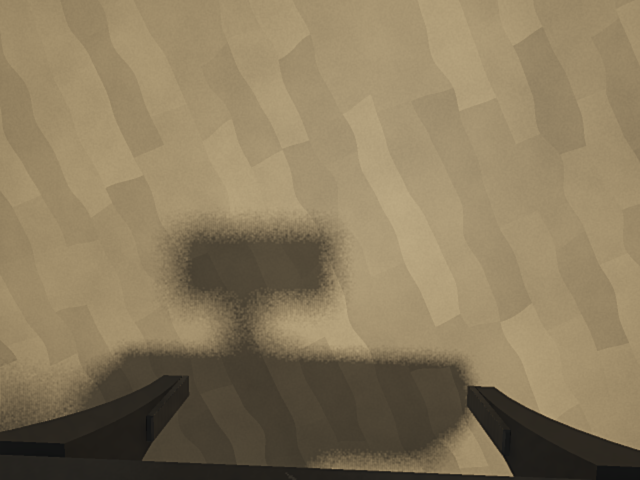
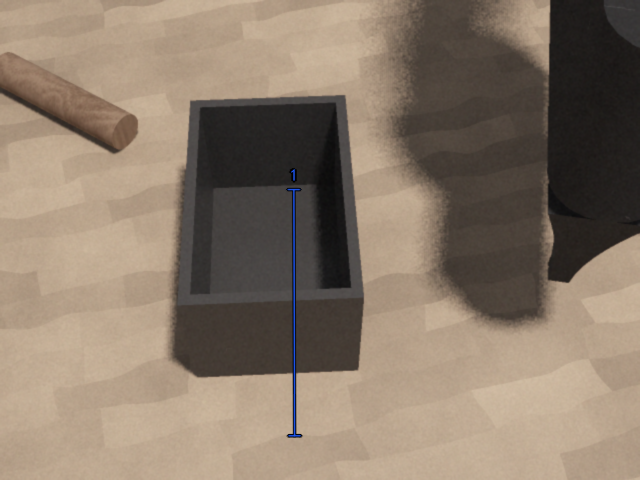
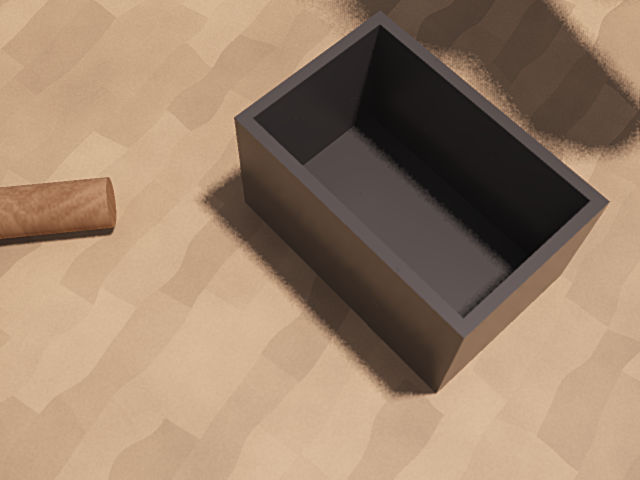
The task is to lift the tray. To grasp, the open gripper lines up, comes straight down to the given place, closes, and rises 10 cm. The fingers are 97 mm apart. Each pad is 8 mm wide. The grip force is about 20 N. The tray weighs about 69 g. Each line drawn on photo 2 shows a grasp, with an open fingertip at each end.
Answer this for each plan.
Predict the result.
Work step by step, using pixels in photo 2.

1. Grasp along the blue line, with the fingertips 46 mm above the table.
Open fingertips: [293, 189] and [294, 435]
Way in: clear.
The fingers overlap it by 7 mm from their tips.
Width at the pads: 3 mm
Once gripped, the pads press on it head-on.
Weight: about 69 g
Center of mass: [273, 240], 46 mm horizontally from the middle of where it's gripped
The pads can hold that.
Answer: It's held firmly, and lifts cleanly.
